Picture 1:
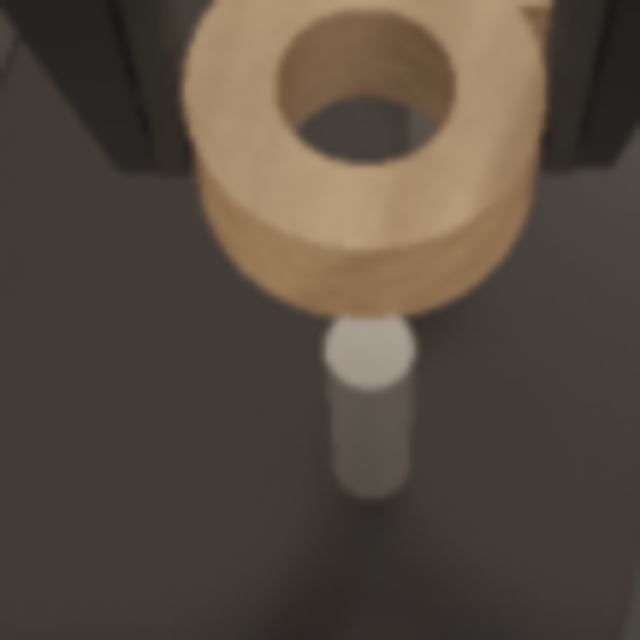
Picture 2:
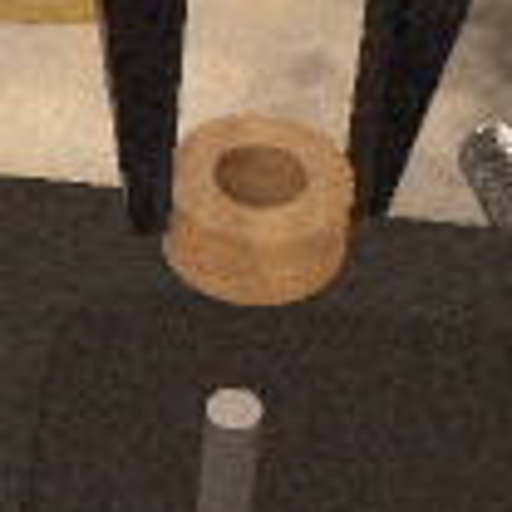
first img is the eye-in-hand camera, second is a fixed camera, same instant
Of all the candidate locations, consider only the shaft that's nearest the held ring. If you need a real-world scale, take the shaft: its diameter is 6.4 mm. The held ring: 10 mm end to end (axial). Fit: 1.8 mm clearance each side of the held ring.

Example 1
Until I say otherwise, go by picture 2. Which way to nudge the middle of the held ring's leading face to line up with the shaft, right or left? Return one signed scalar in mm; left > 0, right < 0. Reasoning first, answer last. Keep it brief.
Leading end at (253, 242), shaft at (234, 408)
Gap along the axis ≈ 27.2 mm
Pushed straight on, it lands at (235, 411)
Its miss has a component of 1.1 px right
Scale that way ≈ 8.71 px/mm
Offset = 1.1 / 8.71 = 0.1 mm
Answer: 0.1
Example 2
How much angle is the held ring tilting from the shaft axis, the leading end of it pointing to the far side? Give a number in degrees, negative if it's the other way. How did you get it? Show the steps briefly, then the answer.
If it were straight, the held ring would be seen about 46° from end-on
It's seen about 46° from end-on
Its rear end leans 46 - 46 = 0°
Answer: 0
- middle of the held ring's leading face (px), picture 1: (367, 168)
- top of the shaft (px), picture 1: (370, 347)
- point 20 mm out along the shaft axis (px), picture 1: (368, 229)
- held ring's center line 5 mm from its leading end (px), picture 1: (366, 128)
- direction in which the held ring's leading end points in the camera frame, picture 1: [-0.04, 0.37, 0.93]
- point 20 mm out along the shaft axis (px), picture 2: (247, 286)
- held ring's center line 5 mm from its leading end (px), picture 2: (256, 208)
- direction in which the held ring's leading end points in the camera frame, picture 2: [-0.13, 0.72, 0.68]
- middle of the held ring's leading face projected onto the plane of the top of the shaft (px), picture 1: (370, 341)
